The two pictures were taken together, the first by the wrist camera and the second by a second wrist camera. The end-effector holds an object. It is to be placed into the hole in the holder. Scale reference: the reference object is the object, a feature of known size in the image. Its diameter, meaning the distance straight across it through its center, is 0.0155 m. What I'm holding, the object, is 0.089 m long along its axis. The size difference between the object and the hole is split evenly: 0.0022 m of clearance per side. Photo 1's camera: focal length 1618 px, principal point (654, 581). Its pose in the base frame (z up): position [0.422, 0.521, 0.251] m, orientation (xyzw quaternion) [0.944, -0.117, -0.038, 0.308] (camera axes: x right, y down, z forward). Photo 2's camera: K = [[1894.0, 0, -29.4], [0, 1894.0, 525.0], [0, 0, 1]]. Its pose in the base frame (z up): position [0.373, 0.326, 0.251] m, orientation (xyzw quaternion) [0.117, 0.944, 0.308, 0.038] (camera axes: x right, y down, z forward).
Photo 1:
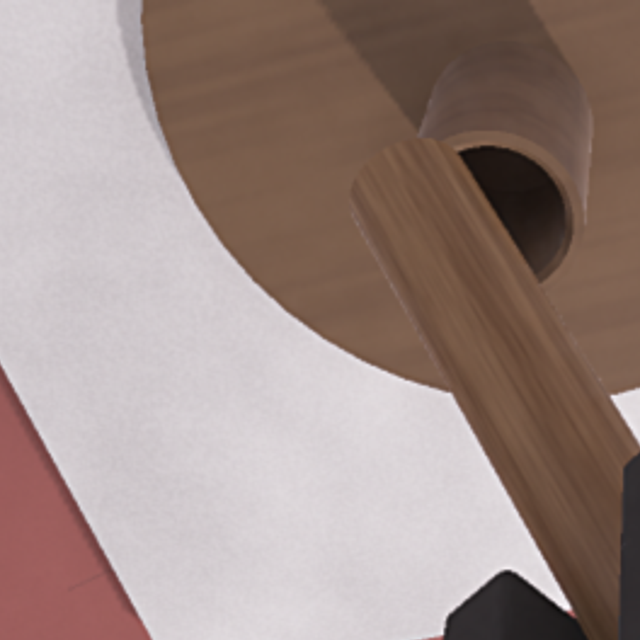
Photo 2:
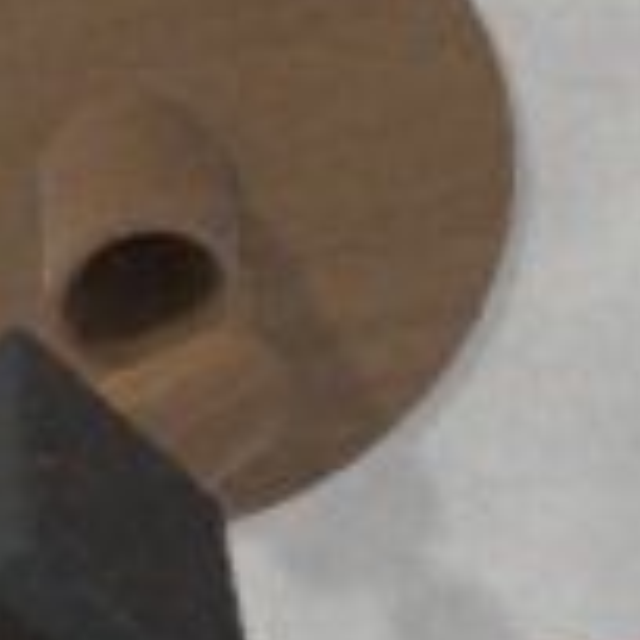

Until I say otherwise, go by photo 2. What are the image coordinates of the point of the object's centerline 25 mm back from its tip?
(158, 433)

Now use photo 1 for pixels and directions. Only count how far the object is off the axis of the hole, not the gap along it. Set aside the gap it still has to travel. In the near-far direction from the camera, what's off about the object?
It's too near the camera.

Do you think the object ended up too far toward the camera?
Yes

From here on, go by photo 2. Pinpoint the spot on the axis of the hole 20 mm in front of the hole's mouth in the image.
(162, 396)

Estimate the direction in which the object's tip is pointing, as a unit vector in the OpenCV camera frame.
[0.45, -0.24, 0.86]

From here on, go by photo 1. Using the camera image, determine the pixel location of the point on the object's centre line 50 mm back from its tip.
(569, 463)

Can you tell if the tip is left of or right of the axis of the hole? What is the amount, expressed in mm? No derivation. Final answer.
Left, 12.1 mm

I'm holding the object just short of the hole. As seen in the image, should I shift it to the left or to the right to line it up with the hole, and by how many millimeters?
To the right, 12.1 mm

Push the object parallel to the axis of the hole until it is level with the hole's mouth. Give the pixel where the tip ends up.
(408, 162)

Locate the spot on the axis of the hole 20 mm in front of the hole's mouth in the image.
(477, 288)

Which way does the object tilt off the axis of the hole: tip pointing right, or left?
Left

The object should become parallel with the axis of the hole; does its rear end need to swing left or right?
Left

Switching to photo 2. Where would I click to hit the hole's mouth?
(149, 308)

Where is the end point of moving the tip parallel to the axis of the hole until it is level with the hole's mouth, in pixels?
(227, 365)

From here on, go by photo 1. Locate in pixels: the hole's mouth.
(491, 221)

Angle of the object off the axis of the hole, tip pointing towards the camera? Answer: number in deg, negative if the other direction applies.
11

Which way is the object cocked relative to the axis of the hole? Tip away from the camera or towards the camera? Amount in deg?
Towards, 11°

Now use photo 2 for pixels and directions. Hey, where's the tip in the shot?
(233, 392)

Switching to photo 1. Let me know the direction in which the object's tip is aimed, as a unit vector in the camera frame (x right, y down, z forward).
[-0.45, -0.75, 0.49]

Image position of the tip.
(402, 181)
